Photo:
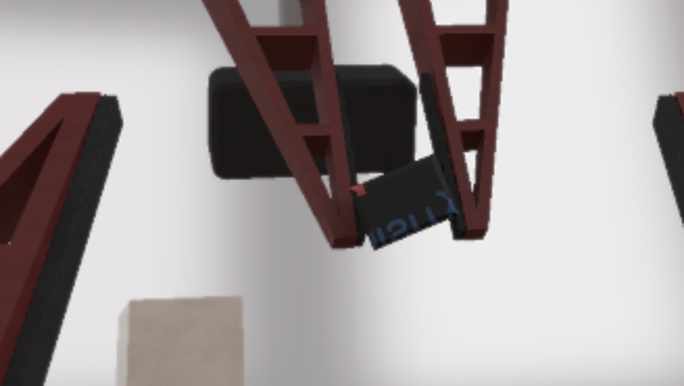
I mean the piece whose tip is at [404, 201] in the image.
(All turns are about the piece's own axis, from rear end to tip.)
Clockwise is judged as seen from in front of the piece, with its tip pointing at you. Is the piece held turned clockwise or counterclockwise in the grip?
Counterclockwise
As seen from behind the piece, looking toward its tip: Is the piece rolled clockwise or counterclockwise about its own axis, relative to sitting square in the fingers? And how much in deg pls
Clockwise, 19 degrees
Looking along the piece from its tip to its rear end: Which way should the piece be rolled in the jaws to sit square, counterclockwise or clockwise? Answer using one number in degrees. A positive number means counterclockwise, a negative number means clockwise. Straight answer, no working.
-19
